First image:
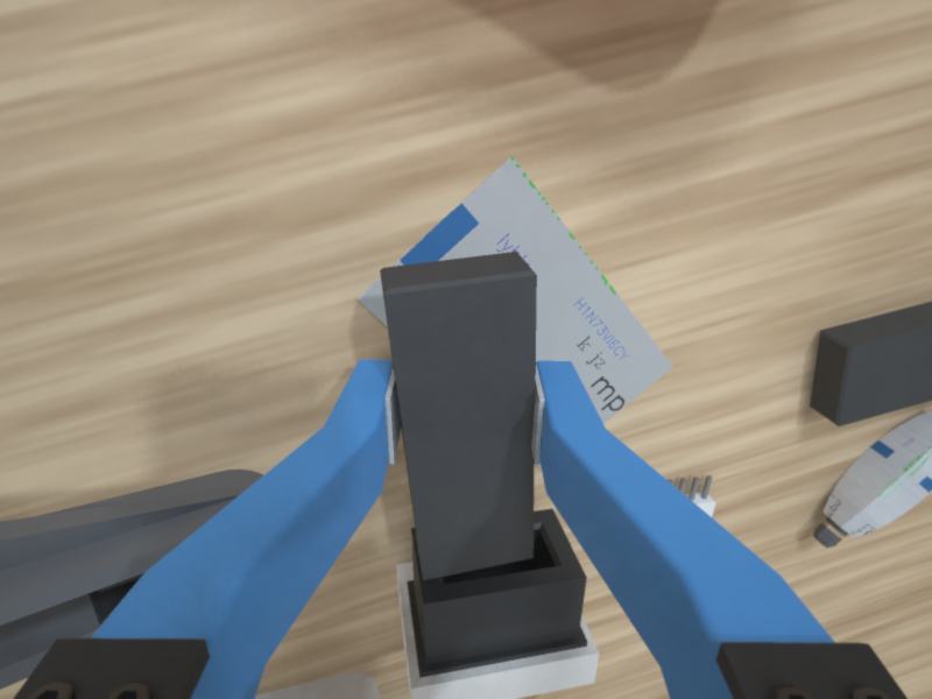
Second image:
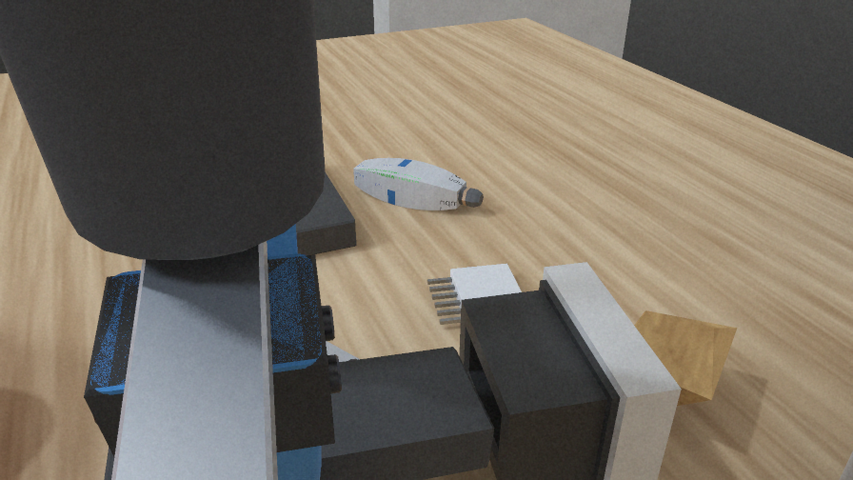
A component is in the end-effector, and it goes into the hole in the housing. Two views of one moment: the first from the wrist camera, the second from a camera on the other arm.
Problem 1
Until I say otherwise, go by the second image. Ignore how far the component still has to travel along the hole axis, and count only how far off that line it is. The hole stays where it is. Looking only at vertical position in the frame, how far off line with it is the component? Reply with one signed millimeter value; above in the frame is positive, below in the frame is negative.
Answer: -2.7 mm

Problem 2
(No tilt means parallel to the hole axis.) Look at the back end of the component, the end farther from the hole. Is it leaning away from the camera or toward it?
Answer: Toward it

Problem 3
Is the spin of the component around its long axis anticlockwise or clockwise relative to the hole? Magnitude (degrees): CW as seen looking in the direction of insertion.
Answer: 0°

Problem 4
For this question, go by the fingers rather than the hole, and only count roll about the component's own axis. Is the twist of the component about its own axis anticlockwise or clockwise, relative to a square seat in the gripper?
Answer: Anticlockwise

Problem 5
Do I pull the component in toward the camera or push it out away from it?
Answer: Push it out away from the camera, 7.1 mm.

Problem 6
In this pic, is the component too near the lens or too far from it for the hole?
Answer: Too near
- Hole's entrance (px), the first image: [494, 551]
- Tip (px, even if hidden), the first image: [473, 551]
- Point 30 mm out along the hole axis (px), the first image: [497, 468]
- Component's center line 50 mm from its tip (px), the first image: [464, 406]
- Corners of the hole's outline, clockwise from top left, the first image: [435, 540], [539, 525], [556, 562], [444, 580]
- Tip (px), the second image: [472, 403]
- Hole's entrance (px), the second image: [480, 391]
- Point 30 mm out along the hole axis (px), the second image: [369, 407]
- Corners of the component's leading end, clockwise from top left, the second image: [456, 350], [494, 428], [489, 462], [453, 382]
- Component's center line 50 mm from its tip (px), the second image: [273, 435]
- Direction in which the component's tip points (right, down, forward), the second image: [0.96, -0.08, 0.28]
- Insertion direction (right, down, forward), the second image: [0.98, -0.10, 0.19]
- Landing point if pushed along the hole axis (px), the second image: [488, 400]
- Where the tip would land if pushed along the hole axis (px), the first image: [473, 563]
